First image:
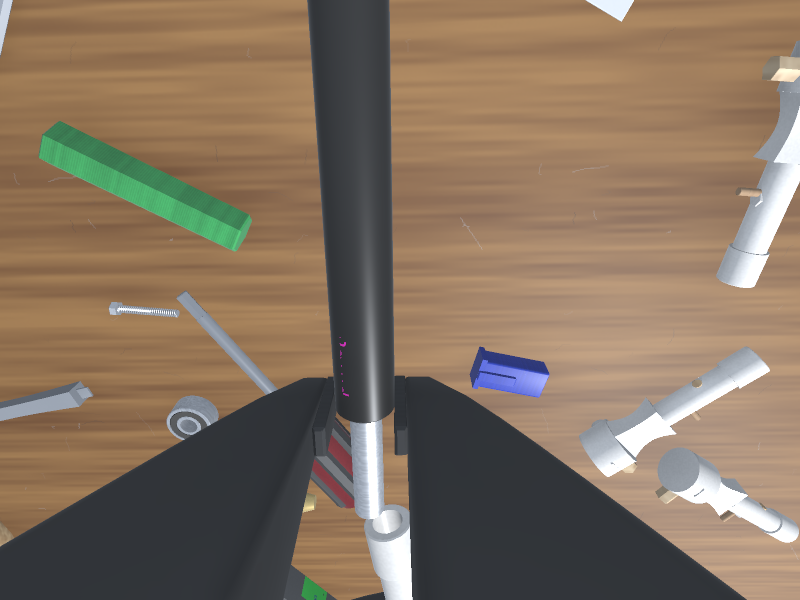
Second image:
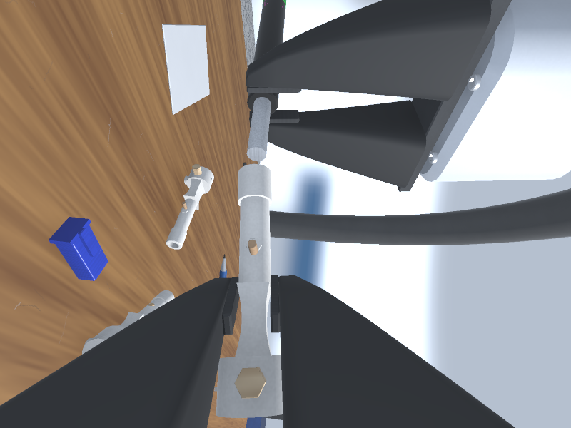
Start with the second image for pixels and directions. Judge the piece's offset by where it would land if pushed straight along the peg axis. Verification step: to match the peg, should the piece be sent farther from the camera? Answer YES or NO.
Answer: NO
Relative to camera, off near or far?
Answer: Far
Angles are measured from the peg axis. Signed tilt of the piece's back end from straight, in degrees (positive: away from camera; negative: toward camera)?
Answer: +9°
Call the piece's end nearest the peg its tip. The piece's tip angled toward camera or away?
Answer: toward
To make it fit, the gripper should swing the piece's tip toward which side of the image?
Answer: Right
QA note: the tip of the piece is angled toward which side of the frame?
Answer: Left
